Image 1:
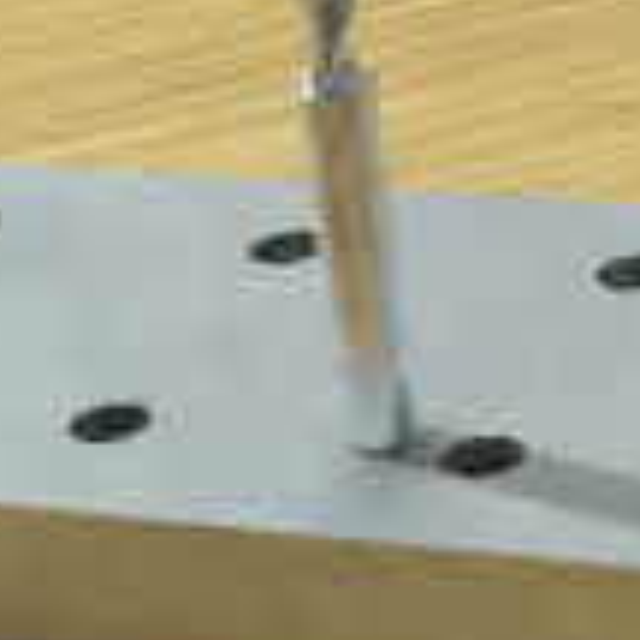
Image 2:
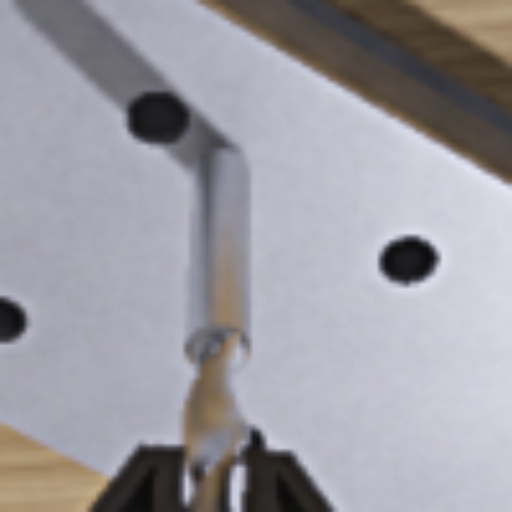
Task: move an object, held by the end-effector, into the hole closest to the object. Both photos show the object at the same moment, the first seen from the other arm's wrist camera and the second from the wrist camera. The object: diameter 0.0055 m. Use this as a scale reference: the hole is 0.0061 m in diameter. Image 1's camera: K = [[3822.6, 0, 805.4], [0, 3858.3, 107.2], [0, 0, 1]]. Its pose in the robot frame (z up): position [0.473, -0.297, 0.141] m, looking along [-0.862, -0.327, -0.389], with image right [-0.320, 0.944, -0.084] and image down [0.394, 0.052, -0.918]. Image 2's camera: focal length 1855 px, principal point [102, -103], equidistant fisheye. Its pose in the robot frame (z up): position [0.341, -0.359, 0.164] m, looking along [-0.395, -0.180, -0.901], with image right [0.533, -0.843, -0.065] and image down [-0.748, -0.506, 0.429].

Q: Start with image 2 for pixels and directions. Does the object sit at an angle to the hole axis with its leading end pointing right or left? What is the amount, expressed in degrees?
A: 0 deg
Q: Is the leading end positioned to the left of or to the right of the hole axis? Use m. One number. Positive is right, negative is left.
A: 0.006
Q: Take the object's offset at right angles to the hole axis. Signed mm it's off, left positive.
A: -6 mm
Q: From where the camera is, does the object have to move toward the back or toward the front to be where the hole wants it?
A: front
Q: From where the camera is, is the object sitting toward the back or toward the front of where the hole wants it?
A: back
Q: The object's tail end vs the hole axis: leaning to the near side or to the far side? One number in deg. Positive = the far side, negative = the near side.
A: 0
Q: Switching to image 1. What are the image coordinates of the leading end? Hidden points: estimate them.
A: [385, 436]
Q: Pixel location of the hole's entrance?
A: [483, 456]
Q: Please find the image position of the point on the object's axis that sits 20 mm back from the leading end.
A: [348, 176]
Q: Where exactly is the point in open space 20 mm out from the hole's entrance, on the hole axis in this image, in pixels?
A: [448, 193]
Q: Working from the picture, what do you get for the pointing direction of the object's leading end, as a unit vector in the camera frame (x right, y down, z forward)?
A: [0.08, 0.92, 0.39]
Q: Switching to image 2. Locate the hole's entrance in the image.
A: [157, 118]
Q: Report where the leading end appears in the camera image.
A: [221, 170]
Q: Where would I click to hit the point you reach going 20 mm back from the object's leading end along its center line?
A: [218, 299]
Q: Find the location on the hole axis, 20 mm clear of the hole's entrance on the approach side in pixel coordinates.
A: [147, 244]
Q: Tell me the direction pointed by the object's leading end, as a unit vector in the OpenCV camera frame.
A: [0.07, -0.43, 0.90]
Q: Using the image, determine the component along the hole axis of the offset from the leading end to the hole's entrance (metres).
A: 0.000
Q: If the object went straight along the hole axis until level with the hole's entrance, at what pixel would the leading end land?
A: [221, 169]
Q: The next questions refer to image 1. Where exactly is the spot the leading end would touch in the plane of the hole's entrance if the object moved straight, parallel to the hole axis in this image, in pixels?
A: [385, 437]
